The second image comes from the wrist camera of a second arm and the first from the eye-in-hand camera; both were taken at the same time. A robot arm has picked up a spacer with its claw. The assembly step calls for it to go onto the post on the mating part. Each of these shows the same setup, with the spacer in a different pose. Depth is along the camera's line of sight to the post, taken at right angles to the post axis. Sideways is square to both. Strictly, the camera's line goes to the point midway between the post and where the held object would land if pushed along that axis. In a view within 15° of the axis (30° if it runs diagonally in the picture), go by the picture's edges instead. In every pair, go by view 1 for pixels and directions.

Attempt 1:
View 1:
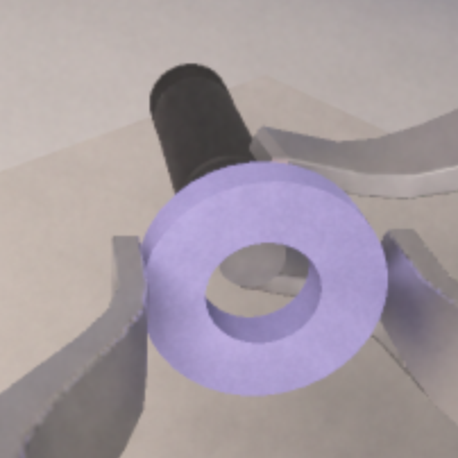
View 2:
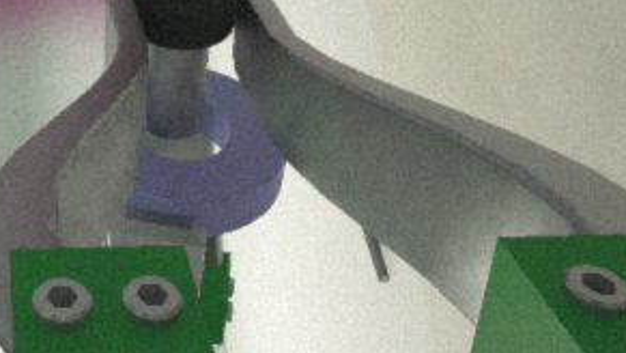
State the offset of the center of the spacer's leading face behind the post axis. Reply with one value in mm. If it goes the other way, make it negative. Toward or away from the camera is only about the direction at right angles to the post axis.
+2
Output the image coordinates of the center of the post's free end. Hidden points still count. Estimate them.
(251,257)

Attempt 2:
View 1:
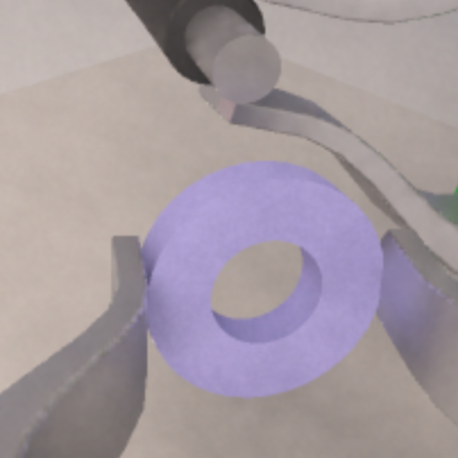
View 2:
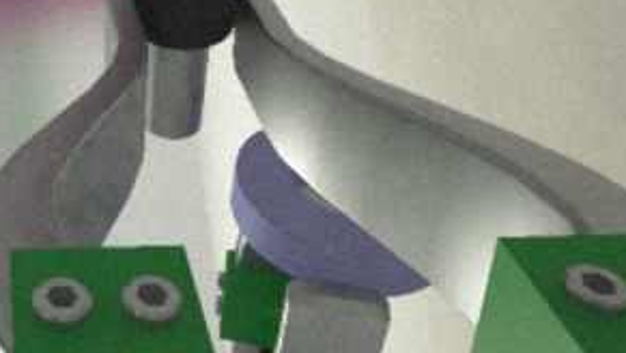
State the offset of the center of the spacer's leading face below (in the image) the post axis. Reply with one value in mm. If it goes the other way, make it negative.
+33
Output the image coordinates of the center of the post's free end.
(246,69)

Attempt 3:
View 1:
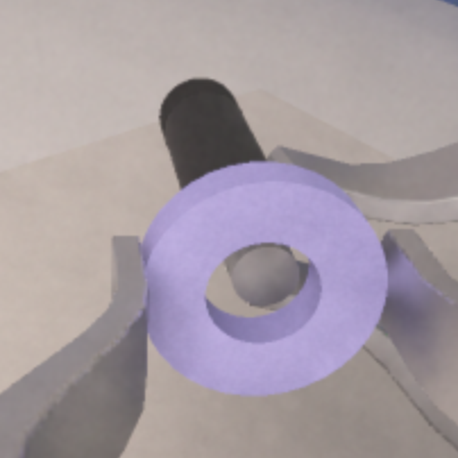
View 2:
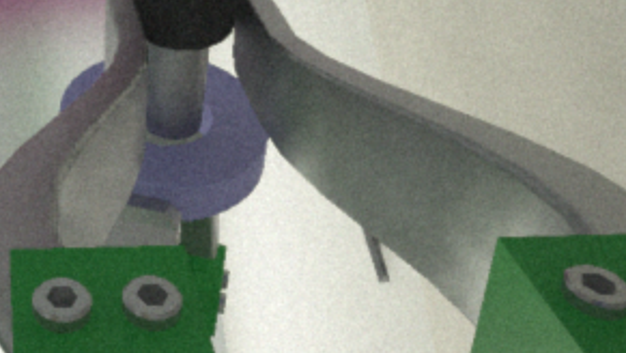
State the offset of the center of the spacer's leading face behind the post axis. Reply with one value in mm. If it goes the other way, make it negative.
-3
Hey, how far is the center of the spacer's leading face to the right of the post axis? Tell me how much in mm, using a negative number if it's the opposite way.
-1
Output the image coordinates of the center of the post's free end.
(265,276)

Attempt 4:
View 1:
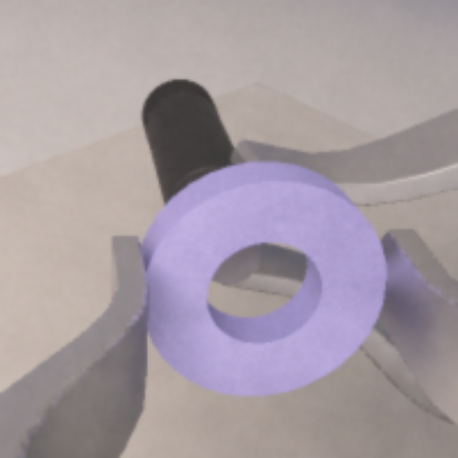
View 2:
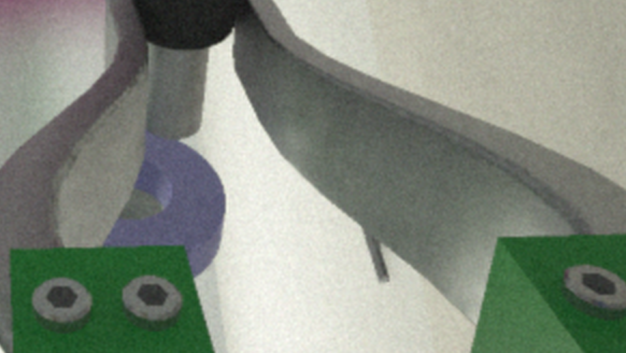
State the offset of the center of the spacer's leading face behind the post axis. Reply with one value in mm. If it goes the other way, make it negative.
-7
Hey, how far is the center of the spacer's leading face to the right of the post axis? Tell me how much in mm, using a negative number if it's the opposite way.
+3
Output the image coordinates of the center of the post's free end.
(230,258)

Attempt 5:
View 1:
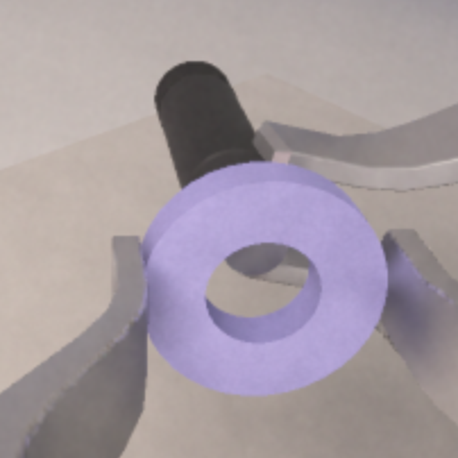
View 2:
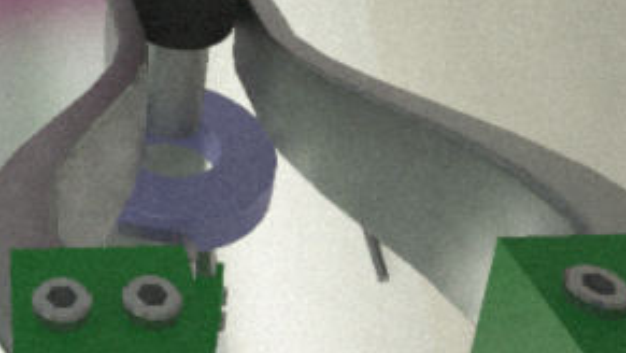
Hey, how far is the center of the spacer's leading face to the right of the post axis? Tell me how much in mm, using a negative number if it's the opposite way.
-2
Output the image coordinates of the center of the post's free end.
(255,246)
